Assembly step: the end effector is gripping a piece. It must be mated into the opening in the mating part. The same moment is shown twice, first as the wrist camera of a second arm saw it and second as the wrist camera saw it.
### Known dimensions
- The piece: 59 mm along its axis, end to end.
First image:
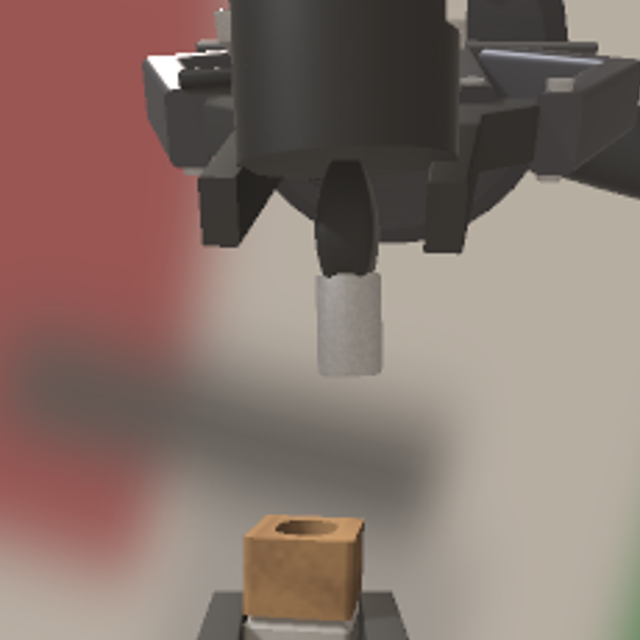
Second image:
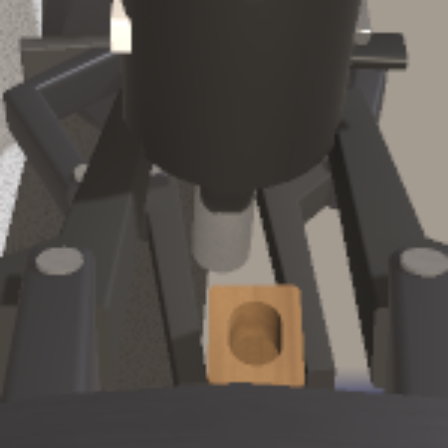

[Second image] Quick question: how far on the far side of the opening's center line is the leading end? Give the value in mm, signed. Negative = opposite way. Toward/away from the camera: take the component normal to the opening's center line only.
1
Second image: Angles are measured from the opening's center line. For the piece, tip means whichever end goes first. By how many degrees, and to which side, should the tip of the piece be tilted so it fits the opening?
2° to the right
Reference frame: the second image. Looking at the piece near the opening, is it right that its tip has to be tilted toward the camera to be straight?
No
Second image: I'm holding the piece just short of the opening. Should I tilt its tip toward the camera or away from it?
Away from the camera.
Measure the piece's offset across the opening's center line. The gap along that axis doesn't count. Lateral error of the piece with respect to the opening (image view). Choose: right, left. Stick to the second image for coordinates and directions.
Left
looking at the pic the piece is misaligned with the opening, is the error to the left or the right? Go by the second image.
to the left
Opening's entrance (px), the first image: (307, 527)
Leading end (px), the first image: (350, 373)
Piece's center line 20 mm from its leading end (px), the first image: (348, 229)
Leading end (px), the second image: (221, 242)
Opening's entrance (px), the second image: (255, 332)
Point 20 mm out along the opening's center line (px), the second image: (259, 261)
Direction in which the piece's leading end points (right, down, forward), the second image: [-0.04, 0.76, 0.65]
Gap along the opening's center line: 23 mm
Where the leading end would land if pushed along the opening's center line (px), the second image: (219, 327)
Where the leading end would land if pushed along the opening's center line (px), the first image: (346, 530)
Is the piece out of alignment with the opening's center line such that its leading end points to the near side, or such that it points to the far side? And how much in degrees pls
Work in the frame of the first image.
2° to the far side
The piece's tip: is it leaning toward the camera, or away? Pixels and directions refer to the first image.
away
